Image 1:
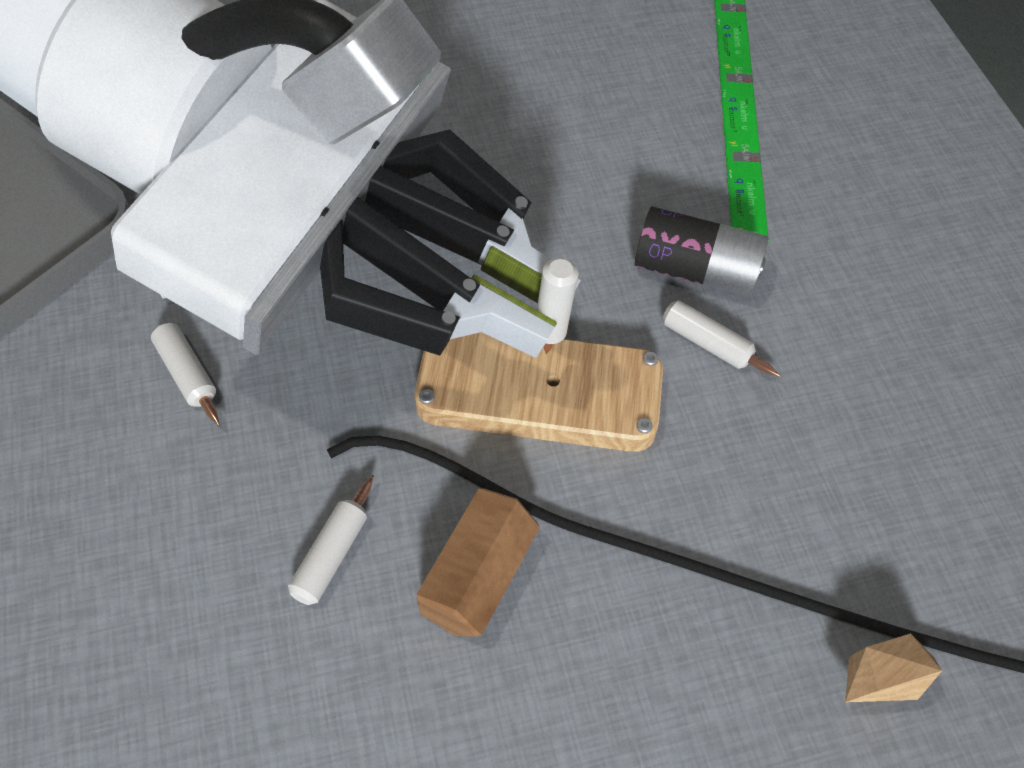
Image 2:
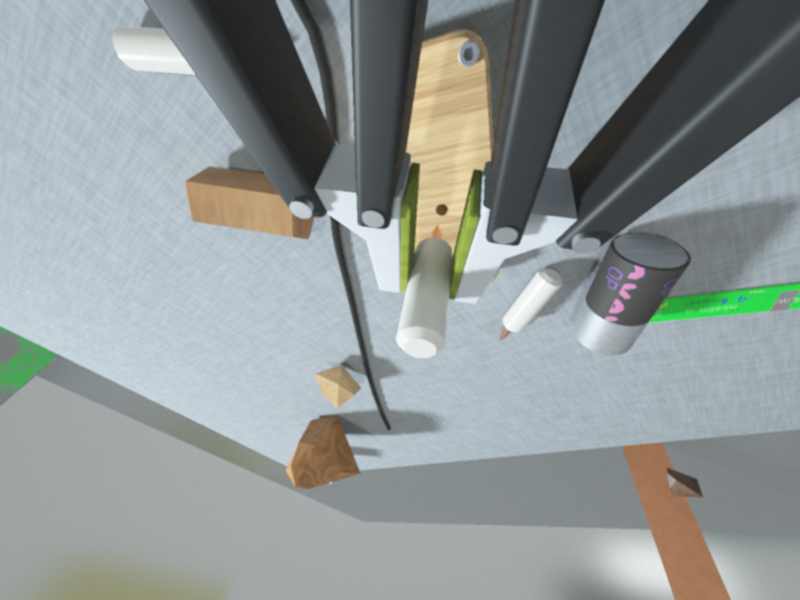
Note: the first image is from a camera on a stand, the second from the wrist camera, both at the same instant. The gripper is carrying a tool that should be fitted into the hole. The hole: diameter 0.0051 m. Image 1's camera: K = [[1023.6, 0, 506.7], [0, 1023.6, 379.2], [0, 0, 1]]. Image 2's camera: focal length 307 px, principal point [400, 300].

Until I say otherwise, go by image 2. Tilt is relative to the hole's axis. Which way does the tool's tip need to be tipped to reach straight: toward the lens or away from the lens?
Away from the lens, by 3°.
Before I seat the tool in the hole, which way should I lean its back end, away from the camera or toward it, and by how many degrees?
Toward the camera, by 3 degrees.
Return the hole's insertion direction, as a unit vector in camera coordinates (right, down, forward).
[0.16, -0.68, 0.71]
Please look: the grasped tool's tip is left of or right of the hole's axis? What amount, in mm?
0.8 mm left
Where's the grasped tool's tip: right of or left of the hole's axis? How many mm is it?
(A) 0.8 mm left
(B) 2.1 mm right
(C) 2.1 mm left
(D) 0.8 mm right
A
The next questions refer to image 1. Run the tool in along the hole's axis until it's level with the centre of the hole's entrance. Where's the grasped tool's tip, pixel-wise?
[544, 379]
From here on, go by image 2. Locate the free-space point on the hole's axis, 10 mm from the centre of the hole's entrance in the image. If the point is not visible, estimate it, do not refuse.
[440, 222]
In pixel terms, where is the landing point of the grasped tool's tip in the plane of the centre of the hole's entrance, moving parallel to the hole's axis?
[441, 201]
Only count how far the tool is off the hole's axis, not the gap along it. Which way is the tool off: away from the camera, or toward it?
toward
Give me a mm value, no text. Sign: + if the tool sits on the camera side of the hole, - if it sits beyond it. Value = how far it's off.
3.5
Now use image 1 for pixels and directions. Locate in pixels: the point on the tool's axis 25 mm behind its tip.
[552, 315]
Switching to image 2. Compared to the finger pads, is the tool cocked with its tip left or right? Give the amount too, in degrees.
0 degrees
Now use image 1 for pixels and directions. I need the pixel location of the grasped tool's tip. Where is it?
[546, 353]
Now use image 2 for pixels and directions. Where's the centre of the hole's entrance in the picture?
[441, 210]
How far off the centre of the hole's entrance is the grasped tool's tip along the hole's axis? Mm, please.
18.2 mm
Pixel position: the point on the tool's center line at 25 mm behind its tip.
[430, 272]
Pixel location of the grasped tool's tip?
[437, 225]
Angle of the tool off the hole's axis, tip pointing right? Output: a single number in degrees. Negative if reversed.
0
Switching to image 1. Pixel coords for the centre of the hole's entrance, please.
[553, 380]
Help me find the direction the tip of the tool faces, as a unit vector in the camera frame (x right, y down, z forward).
[-0.06, 0.51, 0.86]
